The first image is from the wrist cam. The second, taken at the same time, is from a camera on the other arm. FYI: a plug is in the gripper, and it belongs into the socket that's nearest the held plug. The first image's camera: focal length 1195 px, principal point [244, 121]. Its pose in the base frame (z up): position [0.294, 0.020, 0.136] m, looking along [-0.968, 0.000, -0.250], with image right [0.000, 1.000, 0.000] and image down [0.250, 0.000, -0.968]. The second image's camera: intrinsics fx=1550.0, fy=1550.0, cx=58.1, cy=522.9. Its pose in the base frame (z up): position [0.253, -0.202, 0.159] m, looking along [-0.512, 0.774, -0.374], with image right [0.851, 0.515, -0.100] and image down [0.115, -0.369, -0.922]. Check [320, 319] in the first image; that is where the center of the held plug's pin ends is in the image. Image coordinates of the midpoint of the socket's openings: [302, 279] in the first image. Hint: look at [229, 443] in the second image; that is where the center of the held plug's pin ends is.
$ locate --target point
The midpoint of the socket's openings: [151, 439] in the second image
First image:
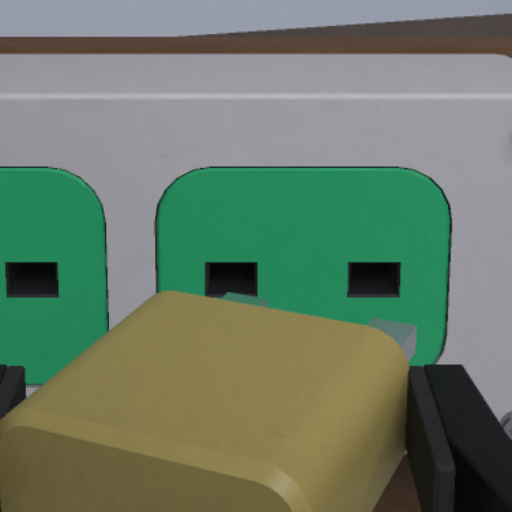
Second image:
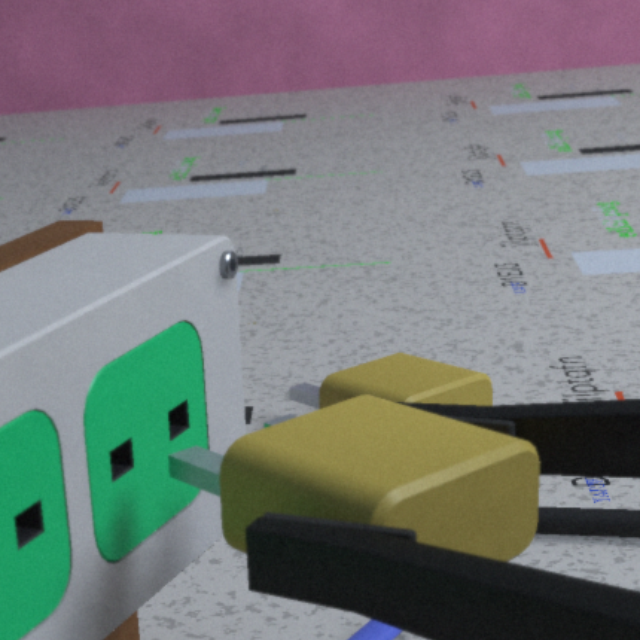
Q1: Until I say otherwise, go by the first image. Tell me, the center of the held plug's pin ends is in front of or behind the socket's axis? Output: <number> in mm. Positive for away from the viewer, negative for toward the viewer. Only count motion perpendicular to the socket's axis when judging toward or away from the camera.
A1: 0.4
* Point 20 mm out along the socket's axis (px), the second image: [252, 449]

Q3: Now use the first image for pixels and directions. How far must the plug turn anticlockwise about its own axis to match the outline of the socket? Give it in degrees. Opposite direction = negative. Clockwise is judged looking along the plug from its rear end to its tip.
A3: 0.0
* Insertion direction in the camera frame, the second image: [-0.85, -0.11, 0.51]
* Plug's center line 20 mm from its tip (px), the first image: [266, 382]
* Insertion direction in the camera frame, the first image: [0.00, -0.25, 0.97]

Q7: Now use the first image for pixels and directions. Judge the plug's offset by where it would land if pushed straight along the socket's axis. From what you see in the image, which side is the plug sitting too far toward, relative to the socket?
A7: The right
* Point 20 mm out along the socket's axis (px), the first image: [309, 334]
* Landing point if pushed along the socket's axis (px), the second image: [156, 436]
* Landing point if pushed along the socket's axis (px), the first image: [314, 280]
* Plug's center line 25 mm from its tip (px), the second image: [329, 479]
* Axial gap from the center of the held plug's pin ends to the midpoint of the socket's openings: 14.7 mm

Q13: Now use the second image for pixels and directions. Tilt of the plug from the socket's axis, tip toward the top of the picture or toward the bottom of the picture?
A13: Up

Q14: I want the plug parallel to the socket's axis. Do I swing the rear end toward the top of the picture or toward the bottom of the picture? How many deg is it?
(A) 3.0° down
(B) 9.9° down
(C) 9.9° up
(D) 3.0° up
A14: C
